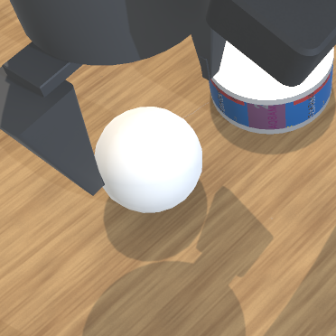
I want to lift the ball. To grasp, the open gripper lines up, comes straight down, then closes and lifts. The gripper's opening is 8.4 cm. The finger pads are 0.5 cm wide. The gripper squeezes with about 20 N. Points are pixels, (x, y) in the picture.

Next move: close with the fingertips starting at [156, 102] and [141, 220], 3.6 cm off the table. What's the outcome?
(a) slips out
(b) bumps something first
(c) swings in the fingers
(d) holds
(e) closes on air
d
